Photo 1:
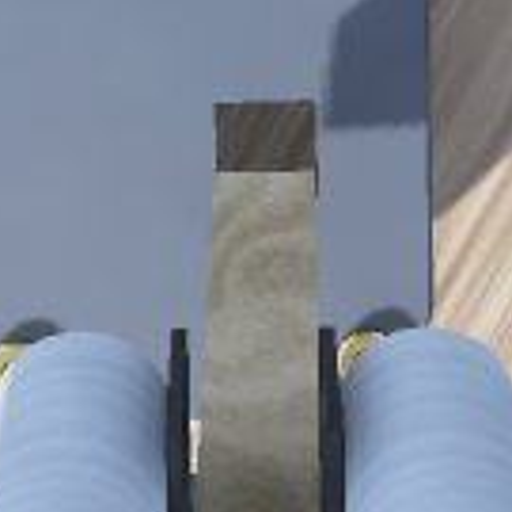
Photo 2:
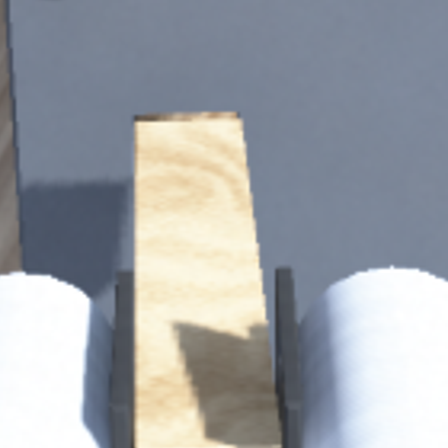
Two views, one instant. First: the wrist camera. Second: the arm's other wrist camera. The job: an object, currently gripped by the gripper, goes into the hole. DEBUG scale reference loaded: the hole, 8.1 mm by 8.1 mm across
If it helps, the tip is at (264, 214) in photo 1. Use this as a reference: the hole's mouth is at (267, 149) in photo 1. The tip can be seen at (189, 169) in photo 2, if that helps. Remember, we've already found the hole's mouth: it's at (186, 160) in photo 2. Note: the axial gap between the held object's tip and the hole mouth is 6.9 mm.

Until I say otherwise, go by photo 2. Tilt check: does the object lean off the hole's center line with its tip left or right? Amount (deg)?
1 degree left
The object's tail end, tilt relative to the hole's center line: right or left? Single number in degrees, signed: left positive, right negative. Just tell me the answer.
-1
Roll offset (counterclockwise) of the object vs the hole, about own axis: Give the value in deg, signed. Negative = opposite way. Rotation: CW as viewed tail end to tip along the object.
-1
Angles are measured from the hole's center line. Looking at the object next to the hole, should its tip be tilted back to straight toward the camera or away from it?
Its tip should be tilted back toward the camera.
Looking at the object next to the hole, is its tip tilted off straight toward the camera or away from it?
Its tip is tilted off away from the camera.
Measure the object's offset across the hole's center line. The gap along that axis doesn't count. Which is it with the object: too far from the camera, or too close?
Too close to the camera, 3 mm.
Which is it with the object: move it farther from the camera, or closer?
Move it farther from the camera, 3 mm.
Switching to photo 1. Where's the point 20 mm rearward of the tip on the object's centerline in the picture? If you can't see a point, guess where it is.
(262, 352)
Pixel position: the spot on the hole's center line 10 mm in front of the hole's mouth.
(268, 195)
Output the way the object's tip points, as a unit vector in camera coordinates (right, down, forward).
[0.04, -0.40, 0.92]
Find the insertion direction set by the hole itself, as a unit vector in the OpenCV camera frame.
[0.02, -0.28, 0.96]
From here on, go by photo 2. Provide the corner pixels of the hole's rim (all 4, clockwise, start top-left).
(131, 114), (237, 111), (240, 206), (135, 209)
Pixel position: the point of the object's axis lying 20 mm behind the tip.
(195, 270)
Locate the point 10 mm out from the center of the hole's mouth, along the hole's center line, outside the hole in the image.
(185, 222)
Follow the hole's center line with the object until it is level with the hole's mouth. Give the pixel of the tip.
(189, 128)
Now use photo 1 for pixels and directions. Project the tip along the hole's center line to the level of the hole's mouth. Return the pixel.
(263, 182)
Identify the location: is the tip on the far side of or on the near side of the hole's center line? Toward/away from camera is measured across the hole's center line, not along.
Far side
